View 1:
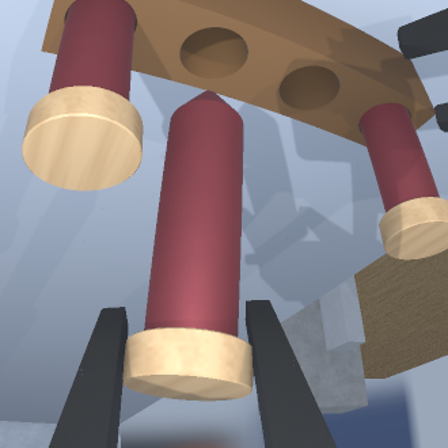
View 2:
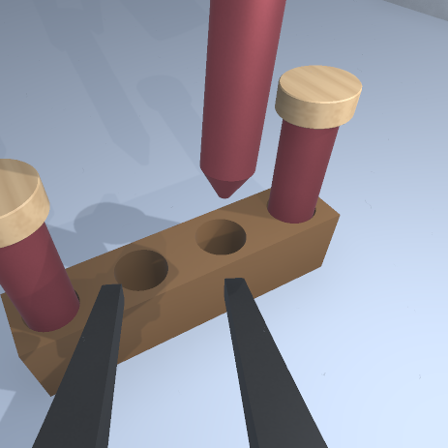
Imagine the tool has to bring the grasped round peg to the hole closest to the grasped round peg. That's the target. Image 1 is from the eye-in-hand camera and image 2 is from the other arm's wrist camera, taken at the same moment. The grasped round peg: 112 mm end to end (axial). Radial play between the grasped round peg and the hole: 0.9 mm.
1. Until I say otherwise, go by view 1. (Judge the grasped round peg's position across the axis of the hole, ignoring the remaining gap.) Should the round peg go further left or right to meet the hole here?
right
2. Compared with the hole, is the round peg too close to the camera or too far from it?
Too far
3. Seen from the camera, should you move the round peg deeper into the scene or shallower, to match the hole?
Shallower
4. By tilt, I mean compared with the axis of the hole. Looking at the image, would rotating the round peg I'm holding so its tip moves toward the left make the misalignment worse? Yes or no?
No
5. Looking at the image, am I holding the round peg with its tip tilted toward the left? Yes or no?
No
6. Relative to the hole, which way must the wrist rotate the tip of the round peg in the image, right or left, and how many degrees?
Left, 7 degrees
